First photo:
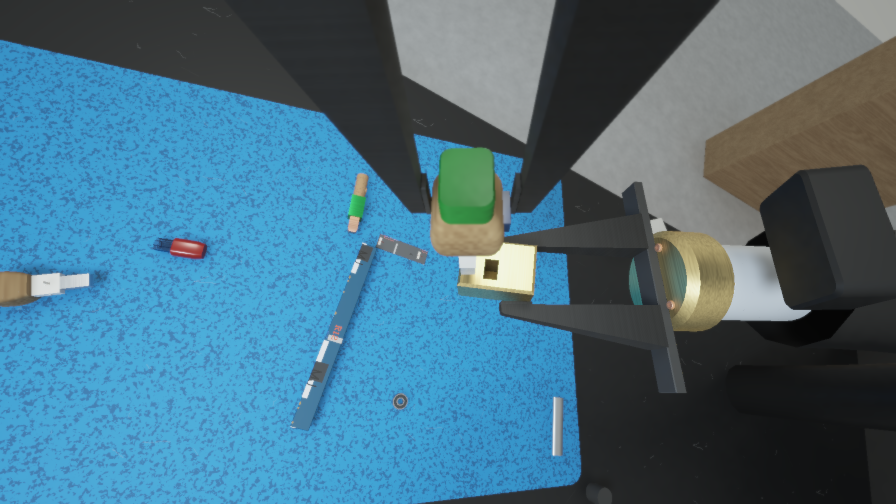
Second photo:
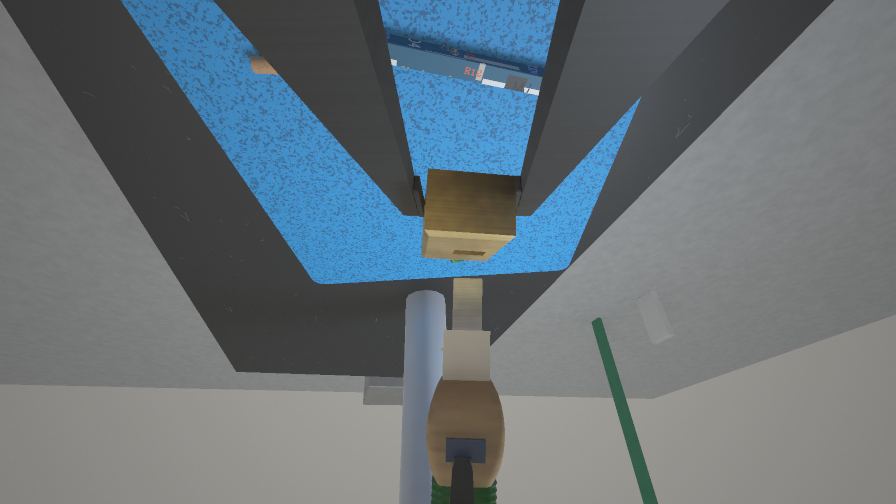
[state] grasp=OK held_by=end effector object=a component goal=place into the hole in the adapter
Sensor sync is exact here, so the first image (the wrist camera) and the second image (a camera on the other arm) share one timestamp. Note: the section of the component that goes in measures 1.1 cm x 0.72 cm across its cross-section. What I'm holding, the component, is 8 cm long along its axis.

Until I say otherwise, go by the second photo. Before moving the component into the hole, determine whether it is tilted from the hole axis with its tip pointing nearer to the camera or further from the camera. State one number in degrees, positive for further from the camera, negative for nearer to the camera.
+1

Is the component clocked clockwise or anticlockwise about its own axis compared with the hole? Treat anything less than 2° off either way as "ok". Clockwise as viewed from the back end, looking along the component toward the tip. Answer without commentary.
Anticlockwise

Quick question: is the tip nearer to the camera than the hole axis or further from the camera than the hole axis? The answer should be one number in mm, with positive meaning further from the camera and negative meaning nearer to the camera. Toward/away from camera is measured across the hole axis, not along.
+11.9

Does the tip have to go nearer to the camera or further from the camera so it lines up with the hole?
Nearer

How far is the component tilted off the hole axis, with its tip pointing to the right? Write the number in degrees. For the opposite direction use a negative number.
-1
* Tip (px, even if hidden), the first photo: (468, 264)
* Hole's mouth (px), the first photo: (491, 269)
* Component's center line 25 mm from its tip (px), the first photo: (467, 245)
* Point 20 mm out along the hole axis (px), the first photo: (492, 255)
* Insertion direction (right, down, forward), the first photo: [0.06, 0.36, 0.93]
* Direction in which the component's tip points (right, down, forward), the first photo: [0.05, 0.35, 0.94]
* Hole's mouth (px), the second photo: (468, 252)
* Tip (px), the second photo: (467, 279)
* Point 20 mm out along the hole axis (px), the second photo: (466, 308)
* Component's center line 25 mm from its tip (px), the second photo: (466, 345)
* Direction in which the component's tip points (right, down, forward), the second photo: [0.03, -0.98, 0.20]
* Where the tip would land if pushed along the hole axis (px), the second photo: (468, 258)
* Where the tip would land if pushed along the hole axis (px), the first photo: (468, 269)

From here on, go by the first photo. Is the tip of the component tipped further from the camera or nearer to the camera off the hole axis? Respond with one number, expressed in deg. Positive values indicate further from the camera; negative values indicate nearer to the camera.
+1
